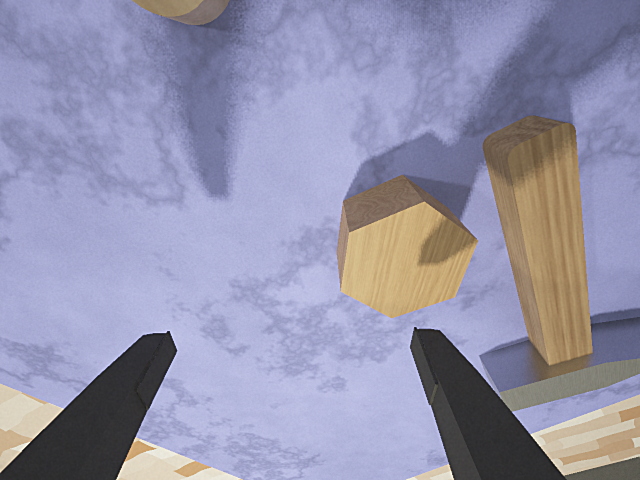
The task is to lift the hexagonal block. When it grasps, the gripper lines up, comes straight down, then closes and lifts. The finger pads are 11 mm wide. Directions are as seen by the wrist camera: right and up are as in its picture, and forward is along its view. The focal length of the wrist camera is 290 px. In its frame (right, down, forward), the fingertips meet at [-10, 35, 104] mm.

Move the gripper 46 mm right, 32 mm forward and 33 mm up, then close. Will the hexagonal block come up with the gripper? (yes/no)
yes

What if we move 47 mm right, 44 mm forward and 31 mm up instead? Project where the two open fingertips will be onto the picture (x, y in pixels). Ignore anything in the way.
[309, 250] and [475, 248]

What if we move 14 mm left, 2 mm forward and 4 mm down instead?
[139, 350] and [373, 346]

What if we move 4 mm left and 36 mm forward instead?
[204, 314] and [379, 311]

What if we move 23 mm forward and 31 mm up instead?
[200, 251] and [395, 248]

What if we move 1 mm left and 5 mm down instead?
[171, 355] and [409, 351]

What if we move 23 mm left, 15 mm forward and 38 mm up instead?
[135, 234] and [342, 231]

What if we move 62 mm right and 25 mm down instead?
[348, 412] and [585, 408]
